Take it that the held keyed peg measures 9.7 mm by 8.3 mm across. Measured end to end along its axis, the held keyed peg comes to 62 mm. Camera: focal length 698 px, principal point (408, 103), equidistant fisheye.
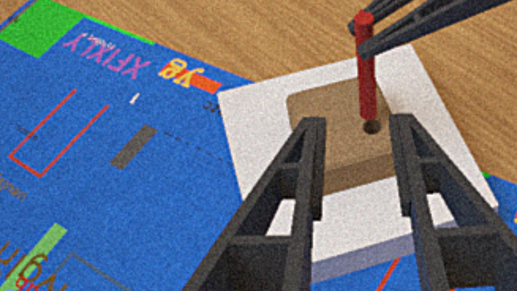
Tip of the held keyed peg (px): (368, 114)
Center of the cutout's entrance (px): (372, 127)
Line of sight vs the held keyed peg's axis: 40.8°
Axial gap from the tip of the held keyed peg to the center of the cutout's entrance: 5 mm
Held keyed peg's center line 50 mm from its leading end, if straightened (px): (364, 36)
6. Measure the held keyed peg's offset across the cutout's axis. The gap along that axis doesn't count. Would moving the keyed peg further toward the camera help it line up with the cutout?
Yes
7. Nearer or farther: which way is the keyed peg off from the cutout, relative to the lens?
Farther
